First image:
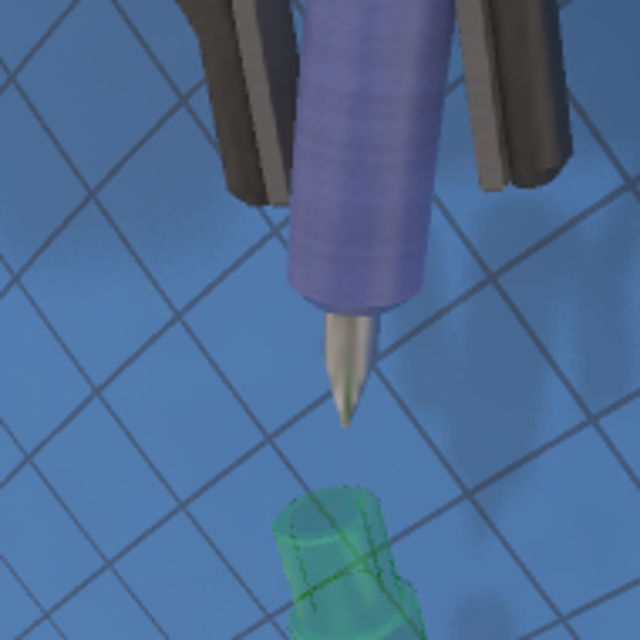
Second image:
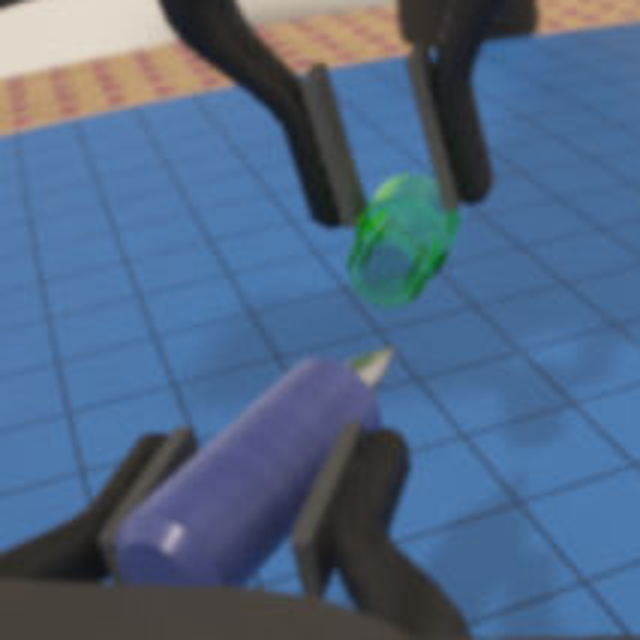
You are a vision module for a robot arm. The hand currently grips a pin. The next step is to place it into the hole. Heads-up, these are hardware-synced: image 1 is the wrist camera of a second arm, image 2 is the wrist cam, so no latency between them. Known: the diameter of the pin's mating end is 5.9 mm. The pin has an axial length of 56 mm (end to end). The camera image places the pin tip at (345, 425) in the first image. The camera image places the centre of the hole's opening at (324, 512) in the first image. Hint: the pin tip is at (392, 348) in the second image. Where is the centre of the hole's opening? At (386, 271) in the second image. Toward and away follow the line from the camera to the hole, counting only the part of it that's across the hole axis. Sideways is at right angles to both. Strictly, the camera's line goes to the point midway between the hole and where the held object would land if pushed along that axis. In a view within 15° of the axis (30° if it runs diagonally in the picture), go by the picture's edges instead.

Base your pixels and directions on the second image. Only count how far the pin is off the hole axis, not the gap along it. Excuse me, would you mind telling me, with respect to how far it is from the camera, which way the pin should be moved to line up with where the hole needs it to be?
Nearer the camera
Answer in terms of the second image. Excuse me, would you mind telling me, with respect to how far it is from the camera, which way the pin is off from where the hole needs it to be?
Too far from the camera
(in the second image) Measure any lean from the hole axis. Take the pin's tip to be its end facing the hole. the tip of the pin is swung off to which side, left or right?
right
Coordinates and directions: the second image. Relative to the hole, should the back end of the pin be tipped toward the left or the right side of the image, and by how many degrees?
Toward the right side, 14 degrees
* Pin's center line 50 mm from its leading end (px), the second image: (189, 550)
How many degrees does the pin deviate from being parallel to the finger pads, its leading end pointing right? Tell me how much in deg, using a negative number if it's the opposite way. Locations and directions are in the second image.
15
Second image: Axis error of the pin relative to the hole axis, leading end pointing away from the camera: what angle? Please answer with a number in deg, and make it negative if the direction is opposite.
-9
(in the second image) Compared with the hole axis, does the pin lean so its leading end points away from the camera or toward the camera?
Toward
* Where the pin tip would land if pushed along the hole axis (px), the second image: (398, 333)
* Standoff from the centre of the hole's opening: 5.0 mm
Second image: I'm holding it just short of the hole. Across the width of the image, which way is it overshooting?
To the right.
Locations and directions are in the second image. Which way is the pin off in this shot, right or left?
It's off to the right.
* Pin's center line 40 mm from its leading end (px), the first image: (374, 61)
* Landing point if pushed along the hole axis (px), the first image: (355, 466)
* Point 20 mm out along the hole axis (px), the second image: (356, 330)
